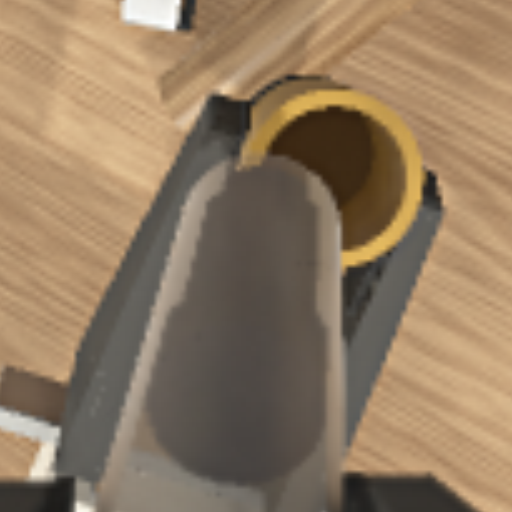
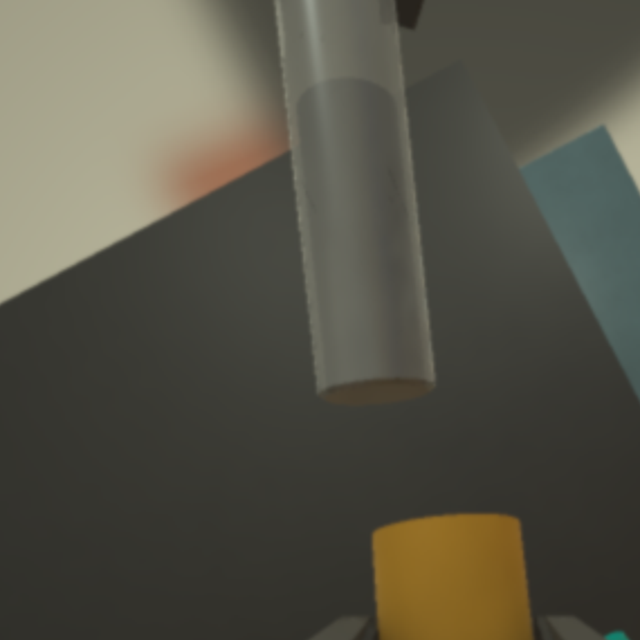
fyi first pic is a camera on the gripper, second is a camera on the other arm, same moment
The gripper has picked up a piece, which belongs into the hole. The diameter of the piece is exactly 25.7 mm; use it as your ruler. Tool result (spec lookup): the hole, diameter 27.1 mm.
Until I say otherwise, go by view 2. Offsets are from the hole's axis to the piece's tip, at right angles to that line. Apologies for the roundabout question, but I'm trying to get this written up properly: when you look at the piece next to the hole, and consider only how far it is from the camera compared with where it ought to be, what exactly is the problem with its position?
It's too close to the camera
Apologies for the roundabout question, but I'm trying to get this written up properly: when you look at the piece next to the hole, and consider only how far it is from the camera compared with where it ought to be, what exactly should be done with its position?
Move it farther from the camera
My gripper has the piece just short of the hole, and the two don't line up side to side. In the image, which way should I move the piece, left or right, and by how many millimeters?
Right, 12.6 mm
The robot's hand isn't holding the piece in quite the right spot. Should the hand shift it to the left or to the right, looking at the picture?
It should shift it to the right.
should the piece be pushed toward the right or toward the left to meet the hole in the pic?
toward the right
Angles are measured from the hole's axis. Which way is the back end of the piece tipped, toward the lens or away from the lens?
Toward the lens
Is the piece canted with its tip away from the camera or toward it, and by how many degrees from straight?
Tip away from the camera, 13°
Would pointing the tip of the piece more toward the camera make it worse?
No
